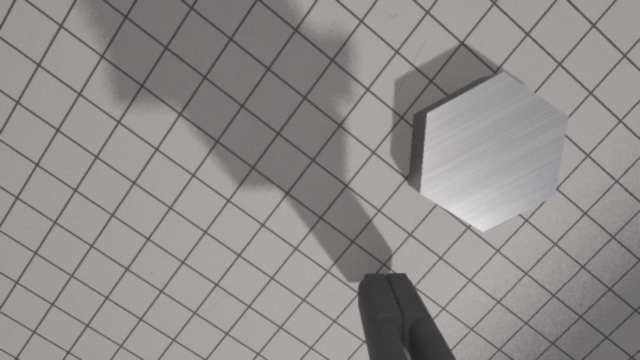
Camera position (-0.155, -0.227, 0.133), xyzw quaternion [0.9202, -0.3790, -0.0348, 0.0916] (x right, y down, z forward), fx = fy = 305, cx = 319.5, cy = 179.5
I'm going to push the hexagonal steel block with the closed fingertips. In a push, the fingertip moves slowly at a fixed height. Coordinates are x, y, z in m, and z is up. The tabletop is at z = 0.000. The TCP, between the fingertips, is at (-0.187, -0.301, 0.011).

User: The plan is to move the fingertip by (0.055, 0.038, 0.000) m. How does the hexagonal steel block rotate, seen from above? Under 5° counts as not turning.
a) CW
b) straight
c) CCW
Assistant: a
